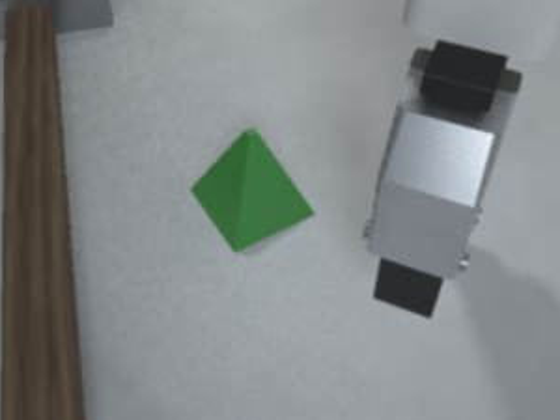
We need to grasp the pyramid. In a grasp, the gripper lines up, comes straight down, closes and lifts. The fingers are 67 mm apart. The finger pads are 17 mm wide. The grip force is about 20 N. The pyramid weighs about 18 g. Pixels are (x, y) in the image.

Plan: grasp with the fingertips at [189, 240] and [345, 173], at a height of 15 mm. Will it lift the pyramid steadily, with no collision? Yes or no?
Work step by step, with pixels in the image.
Way in: clear.
The fingers overlap it by 11 mm from their tips.
Width at the pads: 23 mm
Once gripped, the pads press on it about 25° from head-on.
Weight: about 18 g
Center of mass: [251, 183], 10 mm horizontally from the middle of where it's gripped
The pads can hold that.
Answer: Yes
